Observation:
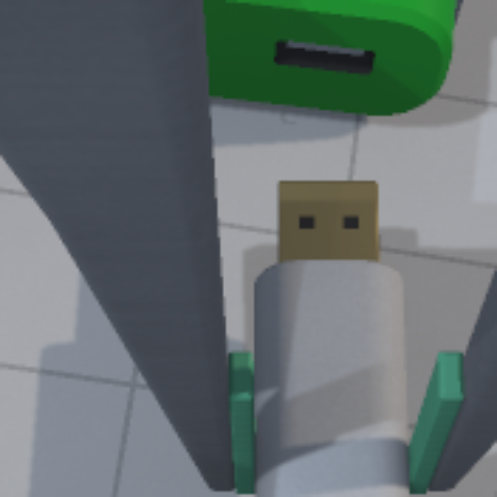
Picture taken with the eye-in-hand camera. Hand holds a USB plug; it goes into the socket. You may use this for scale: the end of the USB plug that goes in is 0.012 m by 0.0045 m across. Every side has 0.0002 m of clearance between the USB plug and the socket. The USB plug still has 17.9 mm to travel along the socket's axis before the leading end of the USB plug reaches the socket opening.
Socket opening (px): (324, 57)
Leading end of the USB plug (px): (327, 189)
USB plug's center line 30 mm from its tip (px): (331, 419)
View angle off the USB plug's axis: 59.2°
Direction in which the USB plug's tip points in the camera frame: [-0.01, -0.97, 0.25]
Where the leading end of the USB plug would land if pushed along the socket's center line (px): (338, 61)
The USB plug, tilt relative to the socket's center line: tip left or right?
Left
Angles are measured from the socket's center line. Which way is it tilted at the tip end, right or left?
left
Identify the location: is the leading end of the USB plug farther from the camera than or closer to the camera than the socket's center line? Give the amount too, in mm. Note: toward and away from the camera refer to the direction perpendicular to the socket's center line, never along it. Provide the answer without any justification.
Farther, 0.4 mm
